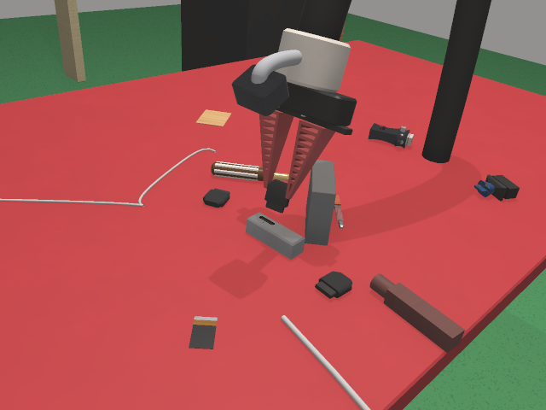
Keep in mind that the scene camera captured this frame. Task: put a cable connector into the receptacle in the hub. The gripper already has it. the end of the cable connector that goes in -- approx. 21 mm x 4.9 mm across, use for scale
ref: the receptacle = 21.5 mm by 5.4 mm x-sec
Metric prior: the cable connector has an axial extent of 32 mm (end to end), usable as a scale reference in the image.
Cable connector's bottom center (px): [274, 209]
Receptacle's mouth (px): [266, 220]
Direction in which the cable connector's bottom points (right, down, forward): [-0.24, 0.92, 0.31]
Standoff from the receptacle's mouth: 10.1 mm
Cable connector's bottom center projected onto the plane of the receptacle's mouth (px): [273, 217]
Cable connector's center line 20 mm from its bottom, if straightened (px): [275, 194]
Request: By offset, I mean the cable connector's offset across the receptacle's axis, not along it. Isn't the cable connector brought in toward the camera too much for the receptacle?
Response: No
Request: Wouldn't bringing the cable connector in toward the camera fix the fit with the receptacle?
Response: Yes
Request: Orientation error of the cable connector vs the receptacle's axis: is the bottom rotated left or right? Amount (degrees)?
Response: 9 deg left
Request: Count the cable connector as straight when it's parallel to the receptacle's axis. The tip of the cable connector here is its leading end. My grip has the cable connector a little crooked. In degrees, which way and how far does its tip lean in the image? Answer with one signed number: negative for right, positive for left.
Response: 9°
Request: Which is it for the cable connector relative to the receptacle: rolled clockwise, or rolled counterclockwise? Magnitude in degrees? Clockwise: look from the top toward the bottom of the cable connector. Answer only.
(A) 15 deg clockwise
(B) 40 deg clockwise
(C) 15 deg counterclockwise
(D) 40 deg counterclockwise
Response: C
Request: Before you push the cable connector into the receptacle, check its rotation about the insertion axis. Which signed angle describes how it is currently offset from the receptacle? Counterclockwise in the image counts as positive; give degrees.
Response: +15°
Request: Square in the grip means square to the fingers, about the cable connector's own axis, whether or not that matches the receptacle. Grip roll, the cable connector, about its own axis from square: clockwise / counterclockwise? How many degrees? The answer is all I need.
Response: 15 deg counterclockwise
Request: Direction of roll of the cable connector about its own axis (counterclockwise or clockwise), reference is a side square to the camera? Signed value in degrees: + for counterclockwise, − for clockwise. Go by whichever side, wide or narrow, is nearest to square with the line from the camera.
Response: -21
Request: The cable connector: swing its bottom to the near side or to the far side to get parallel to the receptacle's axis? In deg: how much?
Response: 14 deg to the far side
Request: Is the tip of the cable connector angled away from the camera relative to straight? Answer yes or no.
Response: no
